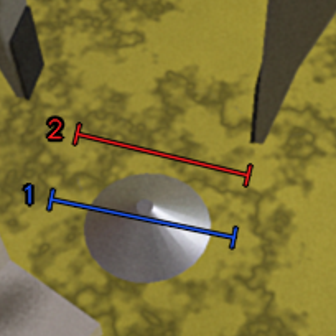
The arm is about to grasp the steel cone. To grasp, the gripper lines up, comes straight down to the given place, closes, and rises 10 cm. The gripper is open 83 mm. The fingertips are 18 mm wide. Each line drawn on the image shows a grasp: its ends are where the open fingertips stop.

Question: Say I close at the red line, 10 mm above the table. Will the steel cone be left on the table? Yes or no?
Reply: Yes
